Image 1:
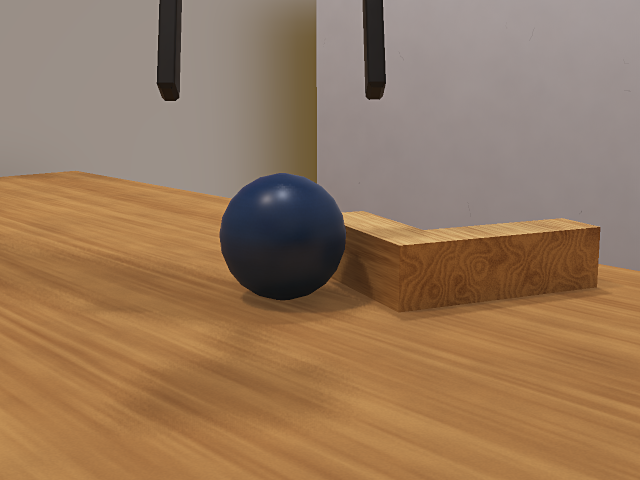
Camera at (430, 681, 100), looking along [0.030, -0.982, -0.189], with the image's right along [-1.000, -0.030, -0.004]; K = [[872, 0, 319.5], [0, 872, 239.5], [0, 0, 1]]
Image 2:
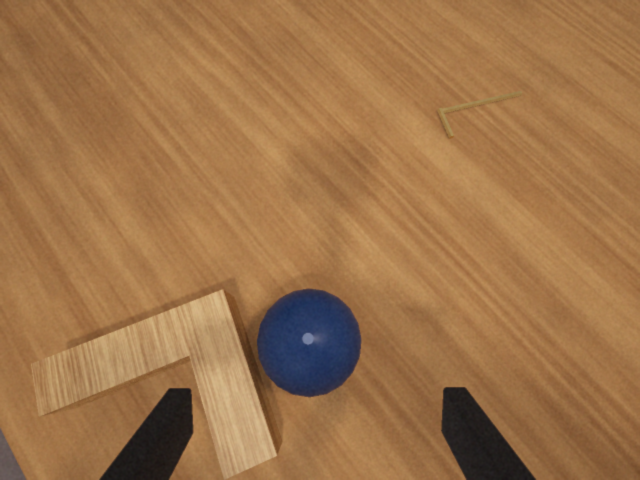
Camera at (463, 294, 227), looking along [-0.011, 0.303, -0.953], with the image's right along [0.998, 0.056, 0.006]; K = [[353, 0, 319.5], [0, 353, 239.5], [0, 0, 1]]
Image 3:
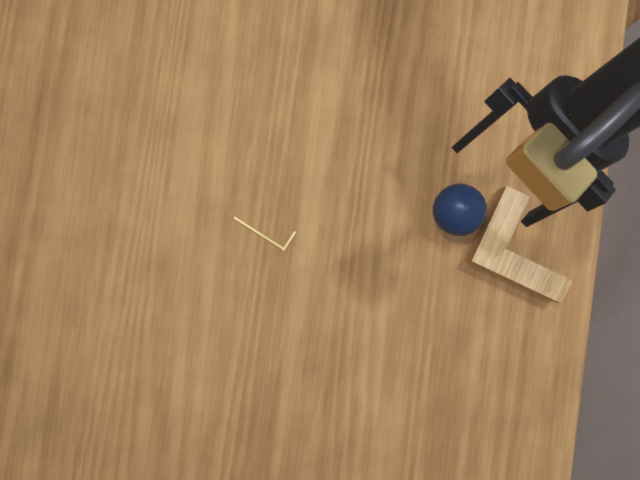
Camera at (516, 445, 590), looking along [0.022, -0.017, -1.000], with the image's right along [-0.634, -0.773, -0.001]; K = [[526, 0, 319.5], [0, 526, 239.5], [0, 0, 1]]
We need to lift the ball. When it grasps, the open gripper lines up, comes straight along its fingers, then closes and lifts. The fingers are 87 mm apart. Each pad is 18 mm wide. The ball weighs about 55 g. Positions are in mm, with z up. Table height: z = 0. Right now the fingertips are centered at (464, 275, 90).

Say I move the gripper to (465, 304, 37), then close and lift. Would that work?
Yes.

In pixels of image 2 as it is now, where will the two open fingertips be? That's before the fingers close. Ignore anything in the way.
(237, 333) and (405, 332)

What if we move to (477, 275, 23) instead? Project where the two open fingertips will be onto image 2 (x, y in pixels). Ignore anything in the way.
(260, 390) and (423, 390)

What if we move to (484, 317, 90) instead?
(262, 294) and (486, 293)

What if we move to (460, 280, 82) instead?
(193, 391) and (423, 391)

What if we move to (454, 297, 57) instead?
(203, 344) and (392, 344)

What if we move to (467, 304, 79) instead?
(221, 327) and (435, 326)

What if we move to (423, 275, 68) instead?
(113, 394) and (323, 393)

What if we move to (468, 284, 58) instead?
(229, 376) and (423, 375)
